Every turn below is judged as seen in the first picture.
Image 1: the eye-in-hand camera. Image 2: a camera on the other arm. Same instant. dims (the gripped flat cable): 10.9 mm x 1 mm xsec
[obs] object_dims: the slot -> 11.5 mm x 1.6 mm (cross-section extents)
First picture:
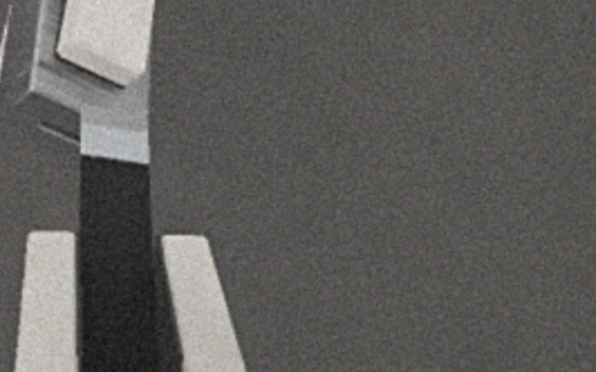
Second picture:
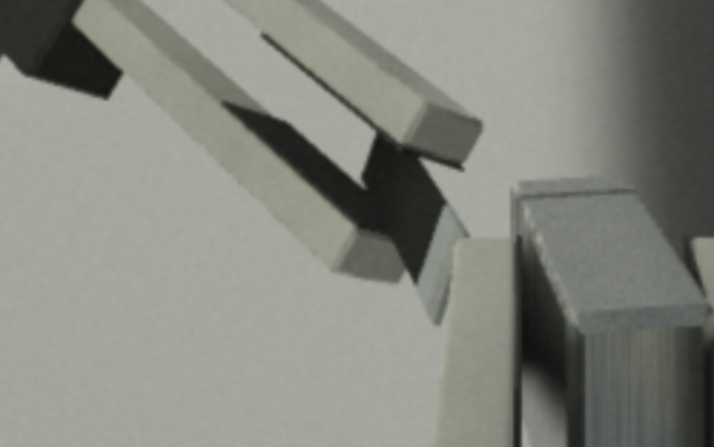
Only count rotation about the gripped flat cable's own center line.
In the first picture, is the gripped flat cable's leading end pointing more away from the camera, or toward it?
away
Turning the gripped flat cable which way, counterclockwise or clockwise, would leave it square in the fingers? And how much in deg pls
counterclockwise, 11°
